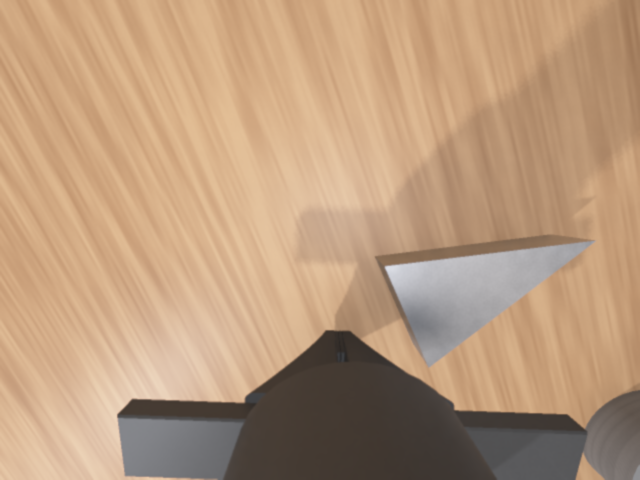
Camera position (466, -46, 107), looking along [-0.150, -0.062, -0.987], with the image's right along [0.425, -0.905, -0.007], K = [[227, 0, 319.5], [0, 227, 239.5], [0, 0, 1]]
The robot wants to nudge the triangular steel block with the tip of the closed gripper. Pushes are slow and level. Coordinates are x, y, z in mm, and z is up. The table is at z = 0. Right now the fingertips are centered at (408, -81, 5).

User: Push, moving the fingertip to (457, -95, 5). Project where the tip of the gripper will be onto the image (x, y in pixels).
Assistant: (410, 265)

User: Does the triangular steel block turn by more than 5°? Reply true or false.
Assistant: true
